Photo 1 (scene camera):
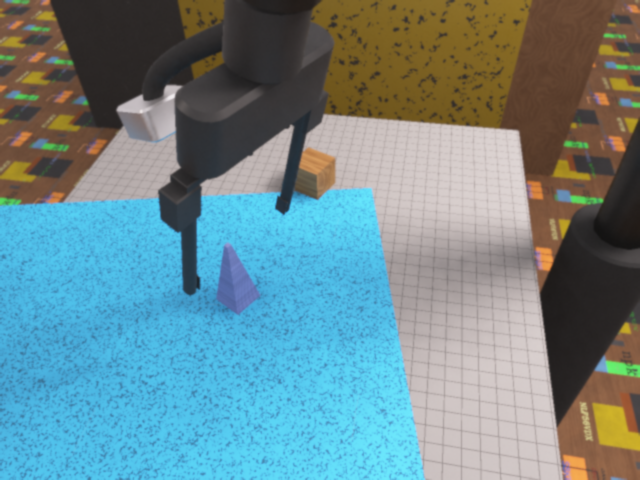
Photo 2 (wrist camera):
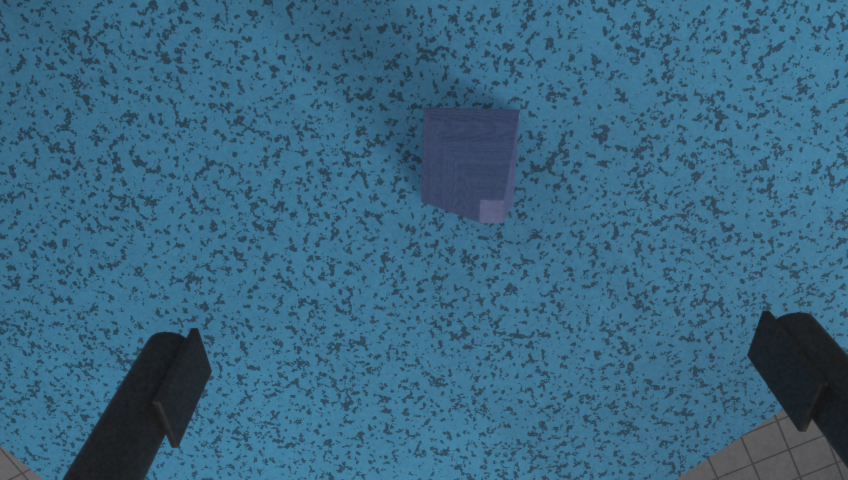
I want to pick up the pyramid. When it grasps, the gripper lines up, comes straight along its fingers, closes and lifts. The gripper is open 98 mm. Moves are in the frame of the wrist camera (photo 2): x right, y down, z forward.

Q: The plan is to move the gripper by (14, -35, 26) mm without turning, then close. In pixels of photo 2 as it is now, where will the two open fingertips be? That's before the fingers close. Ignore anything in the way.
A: (309, 172) and (748, 155)

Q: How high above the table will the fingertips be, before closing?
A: 48 mm

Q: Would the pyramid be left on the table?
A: No

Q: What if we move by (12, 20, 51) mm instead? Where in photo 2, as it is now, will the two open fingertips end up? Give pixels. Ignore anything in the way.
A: (323, 385) and (689, 375)

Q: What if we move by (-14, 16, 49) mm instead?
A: (224, 375) and (592, 364)

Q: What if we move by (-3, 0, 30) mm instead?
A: (241, 324) and (665, 311)

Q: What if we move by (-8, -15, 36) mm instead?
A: (231, 258) and (634, 244)
